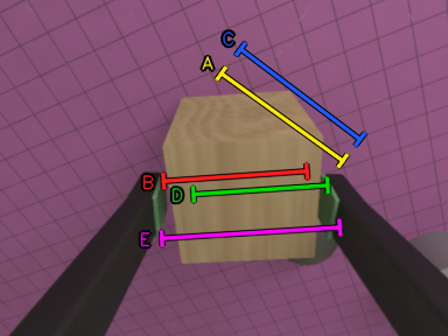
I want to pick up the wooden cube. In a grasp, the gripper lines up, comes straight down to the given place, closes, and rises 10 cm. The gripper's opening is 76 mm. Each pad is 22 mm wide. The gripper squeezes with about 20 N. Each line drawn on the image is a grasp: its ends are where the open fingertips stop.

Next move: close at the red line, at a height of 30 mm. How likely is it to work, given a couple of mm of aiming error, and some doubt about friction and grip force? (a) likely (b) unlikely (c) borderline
a
